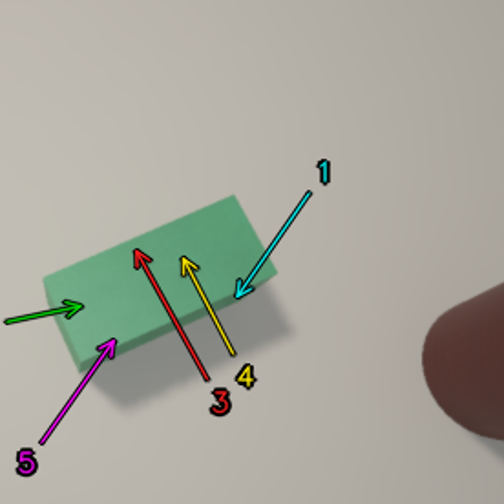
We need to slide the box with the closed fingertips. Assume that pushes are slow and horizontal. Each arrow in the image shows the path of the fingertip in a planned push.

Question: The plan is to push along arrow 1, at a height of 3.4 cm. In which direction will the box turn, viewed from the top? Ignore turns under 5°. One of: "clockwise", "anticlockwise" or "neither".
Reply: clockwise
